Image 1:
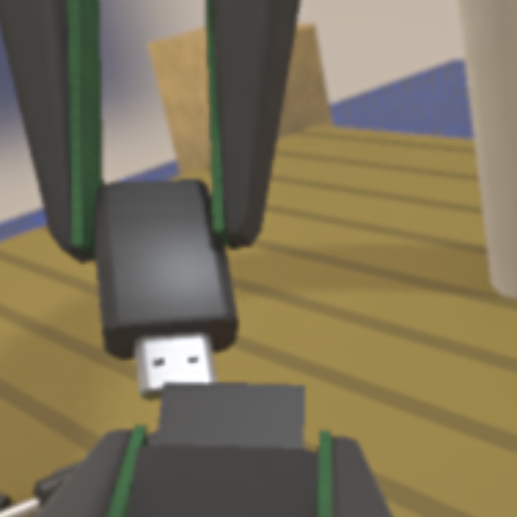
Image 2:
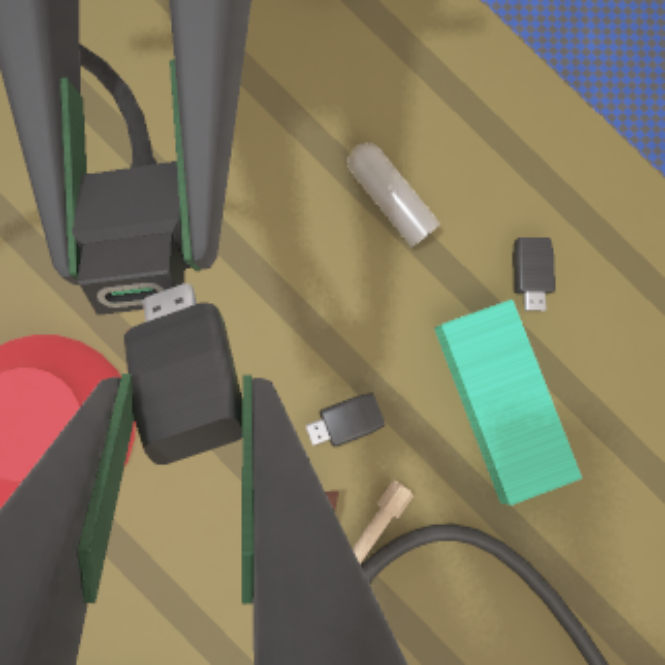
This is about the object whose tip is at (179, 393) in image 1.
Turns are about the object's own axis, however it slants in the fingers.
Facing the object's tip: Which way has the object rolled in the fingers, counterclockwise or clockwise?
clockwise
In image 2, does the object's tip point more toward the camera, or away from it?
away
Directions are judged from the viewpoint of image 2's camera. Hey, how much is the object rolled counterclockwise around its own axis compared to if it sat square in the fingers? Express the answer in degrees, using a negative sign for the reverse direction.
17
